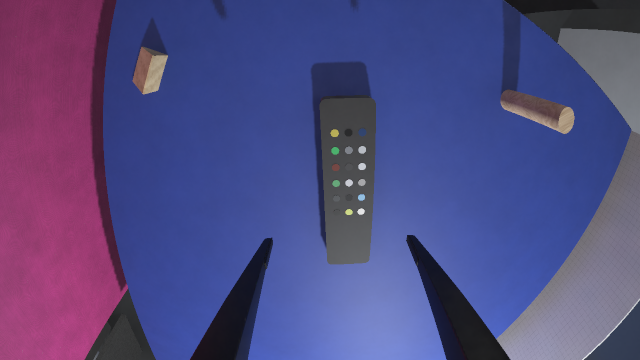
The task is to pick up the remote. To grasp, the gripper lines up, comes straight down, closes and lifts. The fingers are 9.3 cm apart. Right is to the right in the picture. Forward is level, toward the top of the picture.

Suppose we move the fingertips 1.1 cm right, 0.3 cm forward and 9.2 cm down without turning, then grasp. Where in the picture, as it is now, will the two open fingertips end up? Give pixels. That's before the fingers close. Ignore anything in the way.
[299, 179] and [393, 178]

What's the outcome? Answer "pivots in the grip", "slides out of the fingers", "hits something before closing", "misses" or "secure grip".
secure grip
